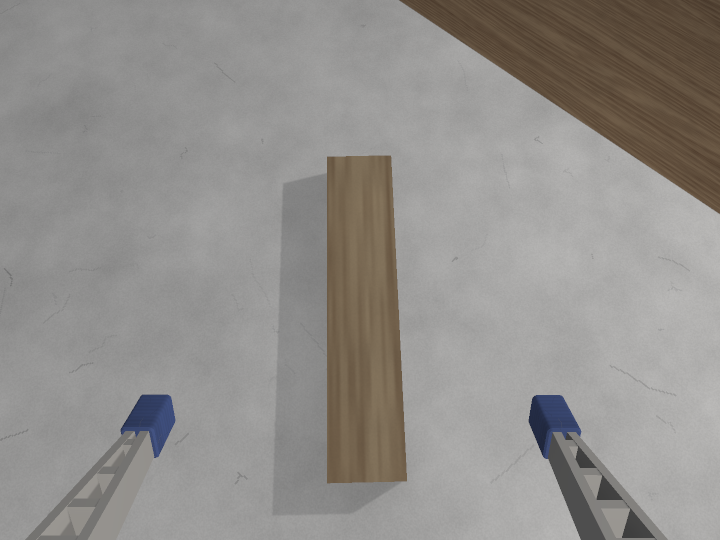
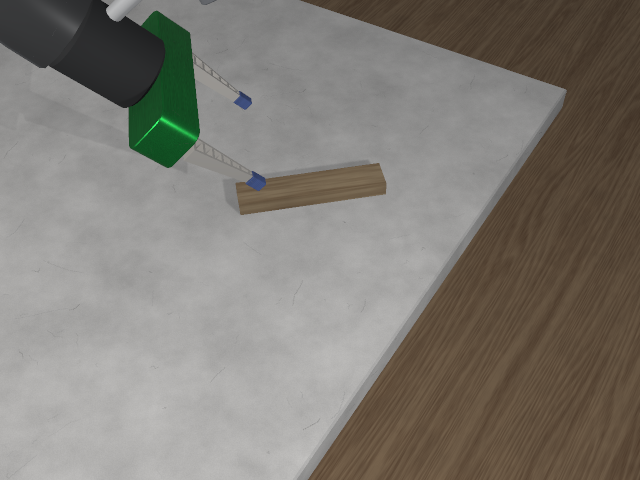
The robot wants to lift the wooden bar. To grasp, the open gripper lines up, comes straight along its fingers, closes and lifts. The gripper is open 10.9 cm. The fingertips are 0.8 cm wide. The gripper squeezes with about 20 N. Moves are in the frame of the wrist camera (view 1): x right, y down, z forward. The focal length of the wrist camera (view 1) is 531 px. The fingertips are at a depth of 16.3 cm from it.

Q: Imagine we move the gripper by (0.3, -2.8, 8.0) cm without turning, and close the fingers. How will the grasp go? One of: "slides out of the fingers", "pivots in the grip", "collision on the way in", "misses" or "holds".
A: holds
